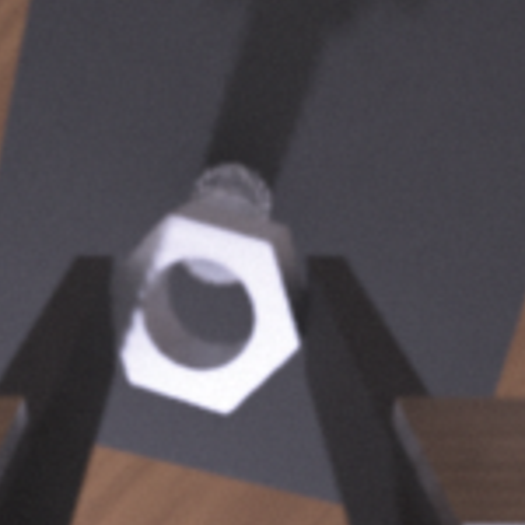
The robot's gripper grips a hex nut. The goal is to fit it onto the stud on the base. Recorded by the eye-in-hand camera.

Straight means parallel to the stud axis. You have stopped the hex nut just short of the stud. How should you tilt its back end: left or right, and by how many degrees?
Right, 11°

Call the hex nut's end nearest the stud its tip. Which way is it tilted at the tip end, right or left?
right

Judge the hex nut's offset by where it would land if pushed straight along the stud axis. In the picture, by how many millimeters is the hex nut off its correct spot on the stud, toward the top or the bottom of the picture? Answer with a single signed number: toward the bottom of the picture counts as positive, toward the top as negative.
+5 mm

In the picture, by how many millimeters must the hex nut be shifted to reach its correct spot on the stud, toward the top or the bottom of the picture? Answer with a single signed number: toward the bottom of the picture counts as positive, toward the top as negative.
-5 mm

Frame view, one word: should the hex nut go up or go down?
up
